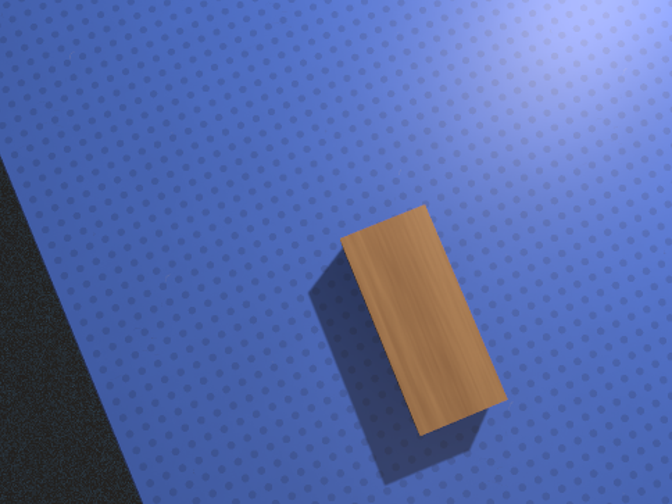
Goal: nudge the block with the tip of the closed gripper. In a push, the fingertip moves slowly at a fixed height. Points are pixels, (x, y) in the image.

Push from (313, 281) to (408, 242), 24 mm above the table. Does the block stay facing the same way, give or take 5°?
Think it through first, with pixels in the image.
In the image, it goes mostly right.
The center of mass is at (420, 319).
The push's line passes above the center of mass.
Pushing right, above the center of mass, turns it clockwise.
Answer: No
